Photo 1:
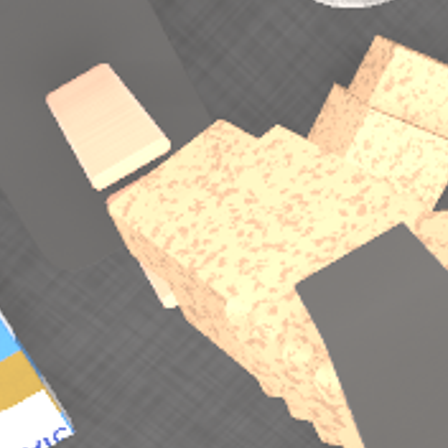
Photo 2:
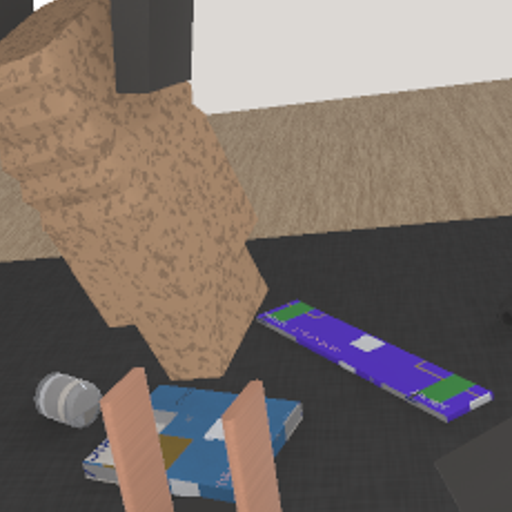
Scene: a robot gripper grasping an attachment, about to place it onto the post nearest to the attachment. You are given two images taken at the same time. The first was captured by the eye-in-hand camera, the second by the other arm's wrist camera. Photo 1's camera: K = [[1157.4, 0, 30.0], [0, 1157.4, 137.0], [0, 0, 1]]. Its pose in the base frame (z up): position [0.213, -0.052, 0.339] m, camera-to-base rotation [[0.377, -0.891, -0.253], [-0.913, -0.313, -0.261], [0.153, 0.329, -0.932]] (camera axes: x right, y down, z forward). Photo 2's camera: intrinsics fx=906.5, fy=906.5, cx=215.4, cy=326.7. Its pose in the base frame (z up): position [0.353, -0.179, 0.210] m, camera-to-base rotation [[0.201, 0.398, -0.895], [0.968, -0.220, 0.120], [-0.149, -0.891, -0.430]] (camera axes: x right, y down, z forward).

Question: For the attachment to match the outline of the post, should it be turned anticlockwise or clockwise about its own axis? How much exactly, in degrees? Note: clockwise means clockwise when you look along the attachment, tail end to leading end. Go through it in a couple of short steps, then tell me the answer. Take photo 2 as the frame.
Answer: Across its leading end, its midline runs from (195, 336) to (247, 330)
Matched to the post, that would run from (195, 336) to (247, 330)
So it's rolled about 0°
So: 0 degrees

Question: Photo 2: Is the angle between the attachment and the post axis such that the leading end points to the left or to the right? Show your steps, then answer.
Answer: Leading end at (221, 333)
50 mm back along its center line: (124, 166)
If it were straight, that would be at (188, 137)
The difference has a component of 67.6 px to the left
At about 4.46 px/mm, that's 67.6 / 4.46 = 15.2 mm
Its tail end leans asin(15.2 / 50) = 18° that way, so its leading end points to the right
So: right

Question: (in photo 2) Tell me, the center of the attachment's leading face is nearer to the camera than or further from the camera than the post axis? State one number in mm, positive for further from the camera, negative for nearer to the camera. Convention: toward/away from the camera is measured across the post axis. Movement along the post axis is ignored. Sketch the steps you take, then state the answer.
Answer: Photo 2: leading end at (221, 333), post at (242, 399)
Photo 1: leading end at (176, 186), post at (131, 163)
Let g be the gap along the axis, d the offset away from photo 2's camera, and s the offset to the right in photo 2
s ≈ -2.7 mm
In photo 2 it looks 17.0 mm out along the axis: 0.86 g + 0.5 d = 17.0
In photo 1 it looks 5.5 mm across the axis (right is positive): -0.9 d - 0.44 s = 5.5
Solving: g = 22.6 mm, d = -4.8 mm
So: -4.8

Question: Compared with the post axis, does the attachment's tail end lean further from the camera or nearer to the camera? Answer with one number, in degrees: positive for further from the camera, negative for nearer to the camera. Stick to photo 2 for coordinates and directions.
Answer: -7

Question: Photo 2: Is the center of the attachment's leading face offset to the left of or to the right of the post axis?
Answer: left

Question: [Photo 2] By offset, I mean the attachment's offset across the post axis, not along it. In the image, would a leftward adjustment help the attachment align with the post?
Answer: No
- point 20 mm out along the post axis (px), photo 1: (152, 195)
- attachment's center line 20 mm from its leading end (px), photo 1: (232, 224)
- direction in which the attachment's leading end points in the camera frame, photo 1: [-0.46, -0.35, 0.82]
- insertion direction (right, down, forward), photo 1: [-0.15, -0.33, 0.93]
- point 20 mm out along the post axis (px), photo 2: (231, 332)
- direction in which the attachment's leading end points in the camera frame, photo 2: [0.43, 0.74, 0.51]
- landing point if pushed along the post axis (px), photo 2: (233, 410)
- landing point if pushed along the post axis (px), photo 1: (151, 151)
